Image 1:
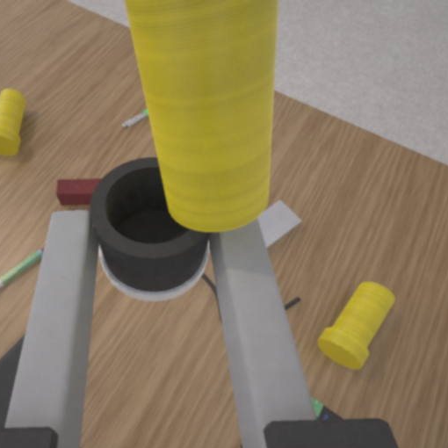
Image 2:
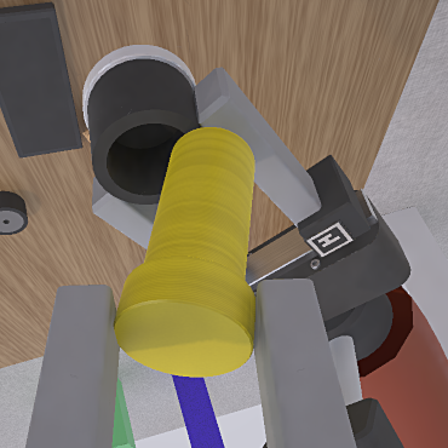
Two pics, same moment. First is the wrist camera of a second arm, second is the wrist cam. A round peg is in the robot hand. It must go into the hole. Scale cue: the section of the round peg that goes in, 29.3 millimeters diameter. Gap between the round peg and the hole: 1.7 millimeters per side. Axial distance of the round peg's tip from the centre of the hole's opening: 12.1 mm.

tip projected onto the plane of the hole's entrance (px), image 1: (211, 220)
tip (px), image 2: (212, 166)
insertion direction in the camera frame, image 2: [-0.16, -0.87, 0.47]

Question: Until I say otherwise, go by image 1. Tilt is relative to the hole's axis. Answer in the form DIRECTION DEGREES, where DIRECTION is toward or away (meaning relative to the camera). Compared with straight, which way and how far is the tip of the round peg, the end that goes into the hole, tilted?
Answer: toward 14

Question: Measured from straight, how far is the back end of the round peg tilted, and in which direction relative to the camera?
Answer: 14°, away from the camera

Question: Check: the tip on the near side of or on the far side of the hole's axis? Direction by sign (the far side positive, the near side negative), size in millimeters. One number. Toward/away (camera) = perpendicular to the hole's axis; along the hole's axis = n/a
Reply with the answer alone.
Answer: -5.4

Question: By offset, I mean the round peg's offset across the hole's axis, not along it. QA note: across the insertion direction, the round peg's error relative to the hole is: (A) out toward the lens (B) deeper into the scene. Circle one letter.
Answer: A
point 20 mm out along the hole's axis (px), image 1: (150, 161)
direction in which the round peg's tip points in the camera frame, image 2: [0.14, -0.83, 0.55]
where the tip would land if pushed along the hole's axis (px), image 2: (205, 142)
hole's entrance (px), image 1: (152, 202)
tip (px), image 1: (216, 198)
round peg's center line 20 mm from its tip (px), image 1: (211, 136)

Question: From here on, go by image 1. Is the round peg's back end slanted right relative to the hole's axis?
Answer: no
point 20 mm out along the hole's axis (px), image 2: (158, 202)
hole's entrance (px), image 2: (151, 162)
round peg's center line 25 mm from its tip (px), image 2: (203, 216)

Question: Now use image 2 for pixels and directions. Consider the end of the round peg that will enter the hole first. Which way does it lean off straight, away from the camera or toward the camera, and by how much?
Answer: Away from the camera, 8°

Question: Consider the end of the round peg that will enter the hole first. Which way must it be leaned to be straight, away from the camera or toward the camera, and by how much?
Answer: Toward the camera, 8°
